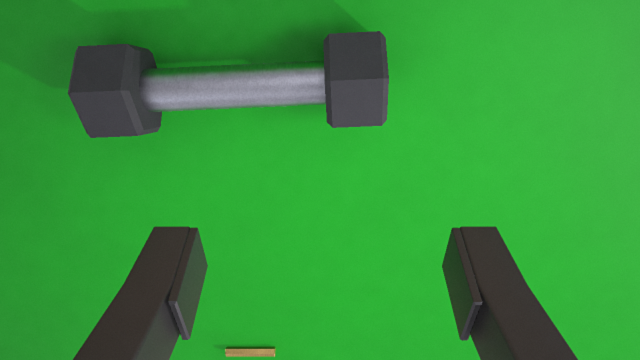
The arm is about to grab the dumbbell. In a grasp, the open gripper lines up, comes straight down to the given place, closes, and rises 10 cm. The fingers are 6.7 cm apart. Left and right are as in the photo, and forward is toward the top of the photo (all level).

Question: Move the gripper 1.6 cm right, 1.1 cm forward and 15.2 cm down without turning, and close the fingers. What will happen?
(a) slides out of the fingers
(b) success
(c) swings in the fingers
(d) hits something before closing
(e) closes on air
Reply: e

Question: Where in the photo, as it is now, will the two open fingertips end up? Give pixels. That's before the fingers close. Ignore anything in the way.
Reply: (289, 6) and (420, 6)
